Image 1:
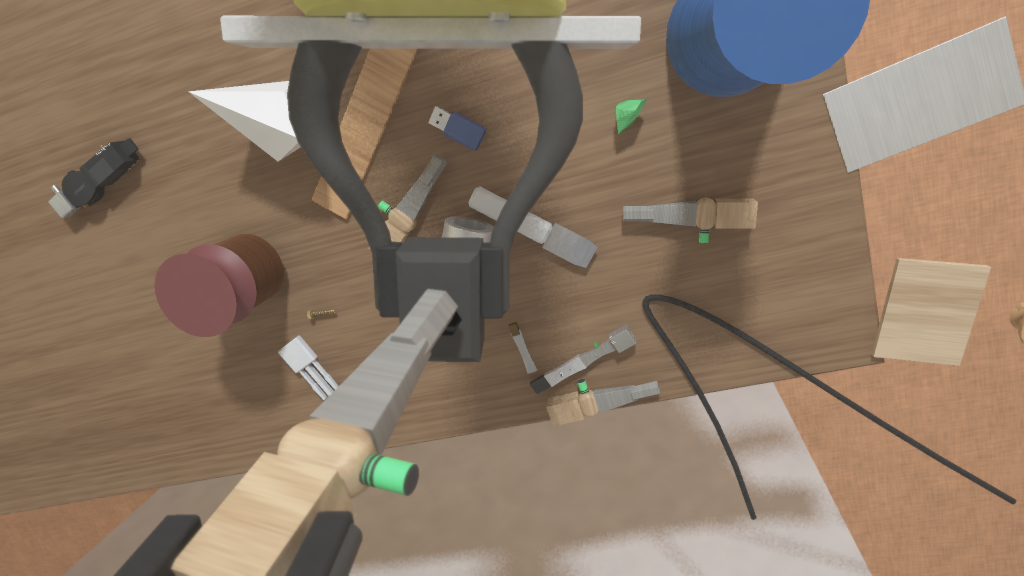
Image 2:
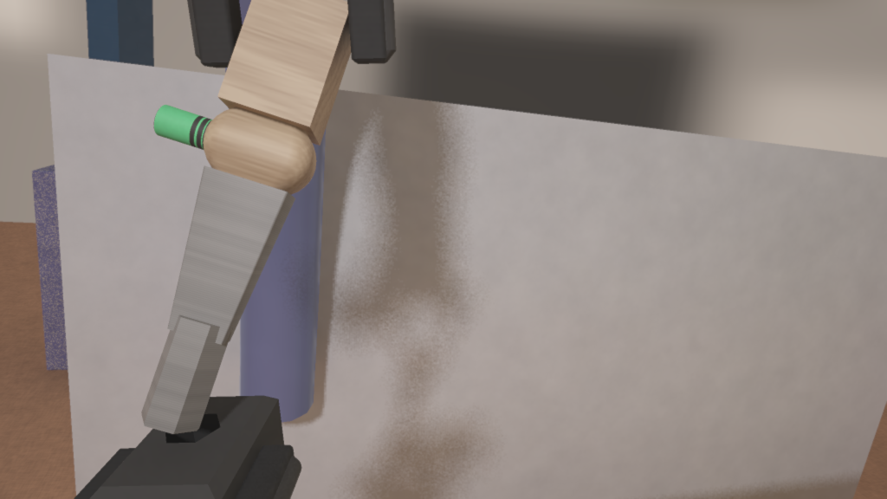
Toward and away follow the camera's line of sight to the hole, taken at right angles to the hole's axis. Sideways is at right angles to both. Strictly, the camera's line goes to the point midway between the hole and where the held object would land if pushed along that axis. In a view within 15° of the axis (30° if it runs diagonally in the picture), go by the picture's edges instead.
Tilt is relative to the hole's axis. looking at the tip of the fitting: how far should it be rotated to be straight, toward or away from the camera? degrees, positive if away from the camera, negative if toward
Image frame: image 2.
+8.0°
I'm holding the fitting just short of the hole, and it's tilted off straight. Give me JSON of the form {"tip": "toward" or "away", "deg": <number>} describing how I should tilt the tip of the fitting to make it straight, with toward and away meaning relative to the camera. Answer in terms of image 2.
{"tip": "away", "deg": 8.0}
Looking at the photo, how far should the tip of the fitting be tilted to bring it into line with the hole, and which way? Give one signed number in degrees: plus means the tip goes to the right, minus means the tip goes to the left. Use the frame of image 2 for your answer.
26.3°
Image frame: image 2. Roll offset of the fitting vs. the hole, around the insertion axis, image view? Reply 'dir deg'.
ccw 3.4
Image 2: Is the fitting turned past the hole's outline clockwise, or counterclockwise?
counterclockwise
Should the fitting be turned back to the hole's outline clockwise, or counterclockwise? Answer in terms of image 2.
clockwise
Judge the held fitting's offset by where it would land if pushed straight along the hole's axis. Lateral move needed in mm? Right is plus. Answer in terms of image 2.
3.6 mm
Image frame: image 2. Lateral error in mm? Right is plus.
-3.6 mm
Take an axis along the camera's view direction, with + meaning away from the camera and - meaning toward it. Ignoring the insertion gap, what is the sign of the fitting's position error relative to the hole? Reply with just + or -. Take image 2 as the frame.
-
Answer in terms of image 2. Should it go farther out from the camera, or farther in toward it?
Farther out from the camera, 5.3 mm.
